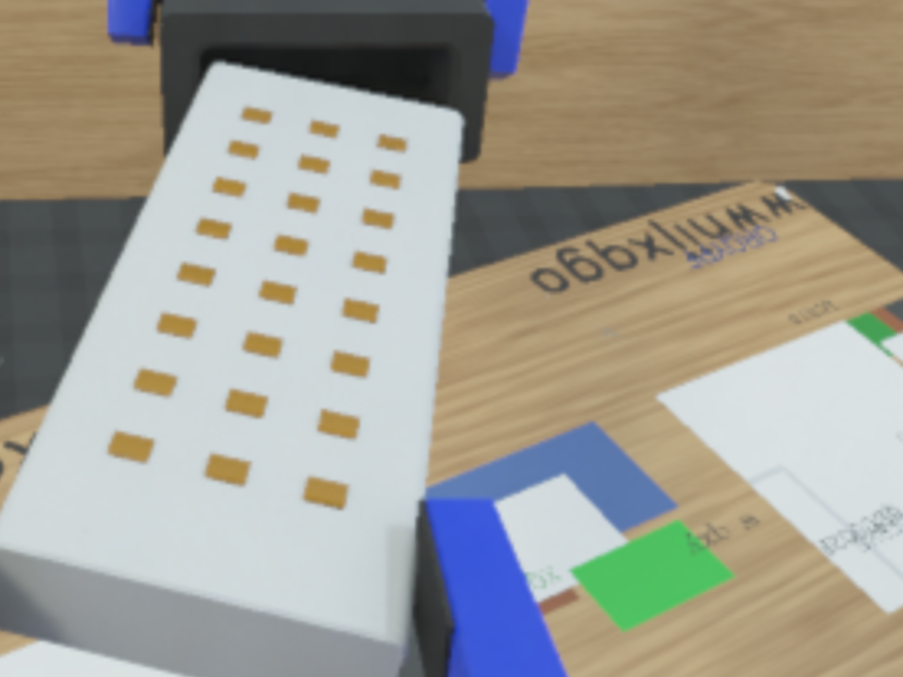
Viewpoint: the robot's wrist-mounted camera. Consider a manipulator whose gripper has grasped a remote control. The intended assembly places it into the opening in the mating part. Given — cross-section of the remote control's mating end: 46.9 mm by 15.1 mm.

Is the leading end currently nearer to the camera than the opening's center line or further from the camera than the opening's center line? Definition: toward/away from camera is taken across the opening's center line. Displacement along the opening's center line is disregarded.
further
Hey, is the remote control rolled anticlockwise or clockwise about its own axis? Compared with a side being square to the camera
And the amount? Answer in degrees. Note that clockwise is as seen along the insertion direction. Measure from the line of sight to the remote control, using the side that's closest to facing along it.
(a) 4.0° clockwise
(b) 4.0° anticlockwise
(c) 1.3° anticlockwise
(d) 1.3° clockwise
b
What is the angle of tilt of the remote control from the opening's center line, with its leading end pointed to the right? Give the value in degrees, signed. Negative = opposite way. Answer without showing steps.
+13.5
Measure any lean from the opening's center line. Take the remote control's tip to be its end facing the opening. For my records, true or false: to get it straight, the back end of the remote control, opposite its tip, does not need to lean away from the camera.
True
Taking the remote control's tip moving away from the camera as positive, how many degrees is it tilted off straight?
-3.1°
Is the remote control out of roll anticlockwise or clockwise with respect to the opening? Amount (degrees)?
clockwise, 7.3°
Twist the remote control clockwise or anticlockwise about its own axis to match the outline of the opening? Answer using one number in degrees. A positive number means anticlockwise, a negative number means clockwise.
+7.3
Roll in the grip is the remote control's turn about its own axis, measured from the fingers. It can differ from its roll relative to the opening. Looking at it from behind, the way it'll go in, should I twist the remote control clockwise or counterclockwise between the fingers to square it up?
counterclockwise
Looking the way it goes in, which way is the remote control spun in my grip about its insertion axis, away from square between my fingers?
Clockwise
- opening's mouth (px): (325, 90)
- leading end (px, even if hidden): (329, 122)
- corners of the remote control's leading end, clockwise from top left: (212, 63), (462, 113), (444, 180), (203, 129)
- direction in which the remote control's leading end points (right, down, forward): [0.20, -0.57, 0.80]
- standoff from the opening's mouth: 9 mm
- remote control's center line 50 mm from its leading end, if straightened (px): (358, 248)
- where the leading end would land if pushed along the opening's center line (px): (325, 103)
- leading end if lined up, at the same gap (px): (329, 108)
